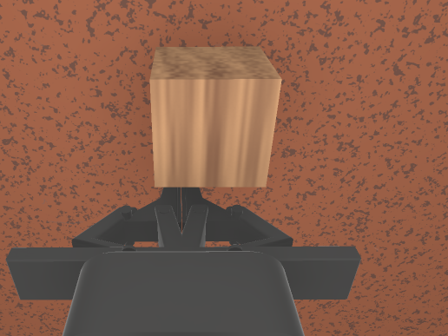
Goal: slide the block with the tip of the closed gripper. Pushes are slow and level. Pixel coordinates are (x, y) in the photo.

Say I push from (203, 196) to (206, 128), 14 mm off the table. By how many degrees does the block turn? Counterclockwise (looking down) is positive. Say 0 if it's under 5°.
0
